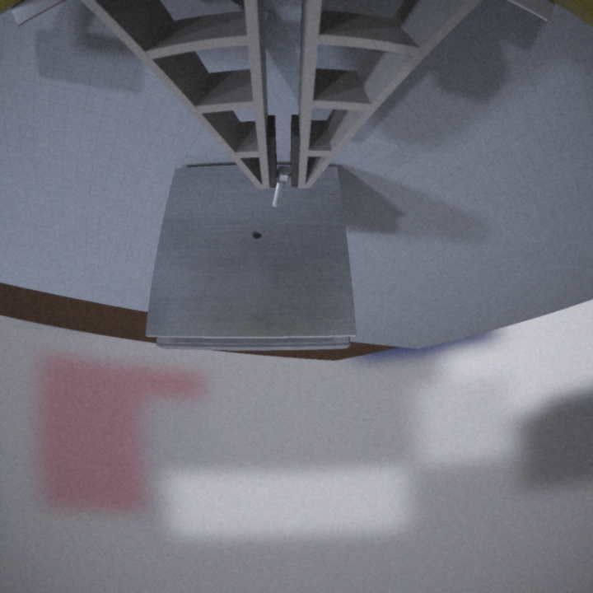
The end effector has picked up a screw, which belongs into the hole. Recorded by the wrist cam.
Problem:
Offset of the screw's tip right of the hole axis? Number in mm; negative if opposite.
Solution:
9
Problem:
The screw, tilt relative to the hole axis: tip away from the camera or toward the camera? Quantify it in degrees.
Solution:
7° away
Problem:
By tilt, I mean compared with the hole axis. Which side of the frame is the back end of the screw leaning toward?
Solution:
Right
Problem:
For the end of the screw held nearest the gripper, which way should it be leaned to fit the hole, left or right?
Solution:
left
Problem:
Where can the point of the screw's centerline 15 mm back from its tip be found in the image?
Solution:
[280, 183]
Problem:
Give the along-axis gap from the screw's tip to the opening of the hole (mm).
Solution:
24
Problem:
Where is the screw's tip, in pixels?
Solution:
[276, 203]
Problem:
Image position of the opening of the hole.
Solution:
[257, 234]
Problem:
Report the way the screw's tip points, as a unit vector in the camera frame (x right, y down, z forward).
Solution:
[-0.18, 0.22, 0.96]
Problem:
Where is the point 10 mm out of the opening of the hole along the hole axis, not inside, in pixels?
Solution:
[256, 223]
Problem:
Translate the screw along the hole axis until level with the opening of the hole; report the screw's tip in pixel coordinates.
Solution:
[275, 233]
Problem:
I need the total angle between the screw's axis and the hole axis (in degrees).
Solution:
9
